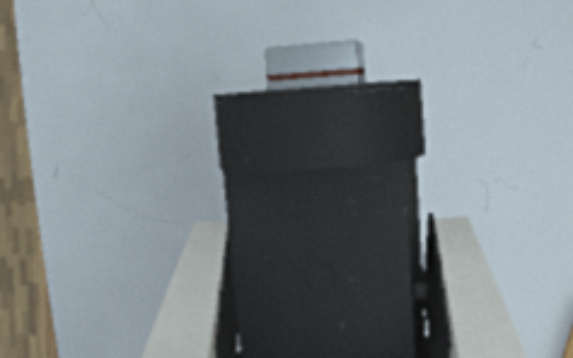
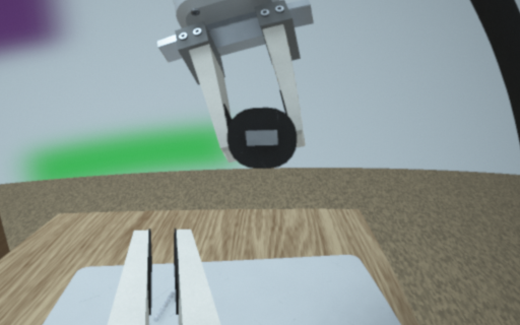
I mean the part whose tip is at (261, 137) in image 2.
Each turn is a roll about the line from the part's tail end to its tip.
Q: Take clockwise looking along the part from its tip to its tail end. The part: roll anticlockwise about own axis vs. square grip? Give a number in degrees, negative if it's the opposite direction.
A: -11
